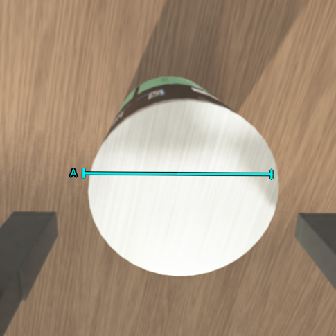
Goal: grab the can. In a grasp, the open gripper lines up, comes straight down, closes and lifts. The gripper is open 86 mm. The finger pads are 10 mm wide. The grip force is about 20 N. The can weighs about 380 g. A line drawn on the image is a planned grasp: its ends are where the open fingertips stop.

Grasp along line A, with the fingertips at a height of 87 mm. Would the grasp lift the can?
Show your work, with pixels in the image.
Open fingertips: (83, 173) and (271, 174)
Way in: clear.
The fingers overlap it by 23 mm from their tips.
Width at the pads: 73 mm
Once gripped, the pads press on it head-on.
Weight: about 380 g
Center of mass: (173, 152), 1 mm horizontally from the middle of where it's gripped
The pads can hold that.
Answer: Yes
